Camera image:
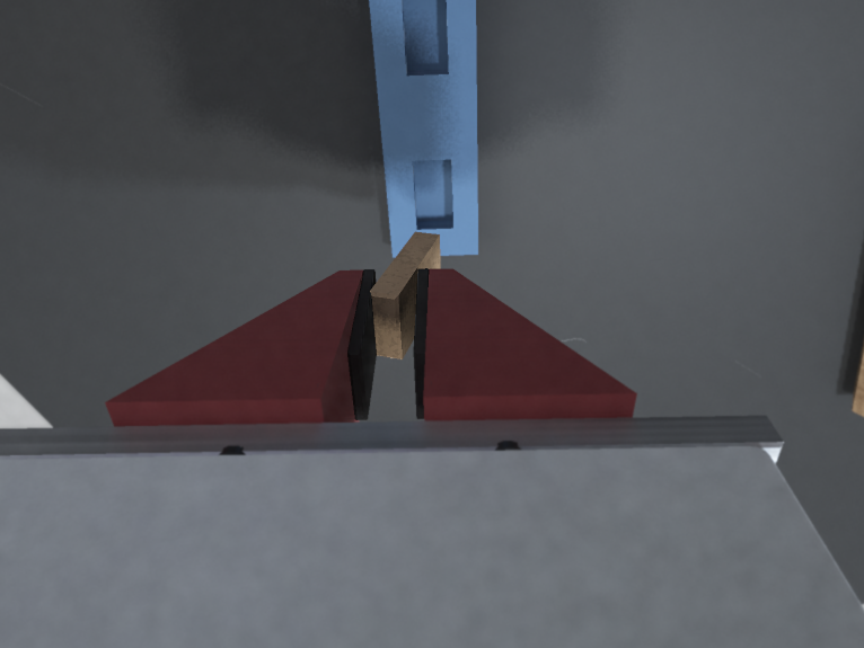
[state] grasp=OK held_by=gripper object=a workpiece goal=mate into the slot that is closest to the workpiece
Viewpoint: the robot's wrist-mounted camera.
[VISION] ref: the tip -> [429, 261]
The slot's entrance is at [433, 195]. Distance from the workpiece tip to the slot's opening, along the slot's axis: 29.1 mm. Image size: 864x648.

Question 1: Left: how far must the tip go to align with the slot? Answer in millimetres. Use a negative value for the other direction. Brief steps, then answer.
Tip at [429, 261], slot at [433, 195]
Gap along the axis ≈ 29.1 mm
Pushed straight in, it lands at [430, 211]
Its miss has a component of 3.0 px left
Scale that way ≈ 3.77 px/mm
Offset = 3.0 / 3.77 = 0.8 mm
Answer: -0.8
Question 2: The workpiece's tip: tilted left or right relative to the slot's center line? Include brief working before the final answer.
Tip at [429, 261]
20 mm back along its center line: [399, 306]
If it were straight, that would be at [428, 307]
The difference has a component of 28.4 px left
At about 4.93 px/mm, that's 28.4 / 4.93 = 5.8 mm
Its back end leans asin(5.8 / 20) = 17° that way, so its tip points right
Answer: right
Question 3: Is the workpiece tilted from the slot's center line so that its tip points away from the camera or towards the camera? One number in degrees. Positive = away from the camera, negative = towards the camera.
-1
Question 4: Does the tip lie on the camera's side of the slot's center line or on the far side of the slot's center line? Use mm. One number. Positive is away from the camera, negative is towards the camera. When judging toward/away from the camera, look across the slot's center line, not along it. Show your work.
Tip at [429, 261], slot at [433, 195]
Gap along the axis ≈ 29.1 mm
Pushed straight in, it lands at [430, 211]
Its miss has a component of 15.6 px away from the camera
Scale that way ≈ 3.55 px/mm
Offset = 15.6 / 3.55 = 4.4 mm
Answer: 4.4
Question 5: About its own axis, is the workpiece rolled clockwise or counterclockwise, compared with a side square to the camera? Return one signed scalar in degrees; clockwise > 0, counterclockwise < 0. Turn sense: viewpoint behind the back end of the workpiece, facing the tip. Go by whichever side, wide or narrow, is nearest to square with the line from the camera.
-31
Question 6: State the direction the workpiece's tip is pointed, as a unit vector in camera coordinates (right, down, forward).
[0.27, -0.53, 0.80]
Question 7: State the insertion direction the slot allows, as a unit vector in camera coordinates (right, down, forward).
[-0.02, -0.54, 0.84]
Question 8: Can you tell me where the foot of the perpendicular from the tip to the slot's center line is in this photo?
[433, 244]
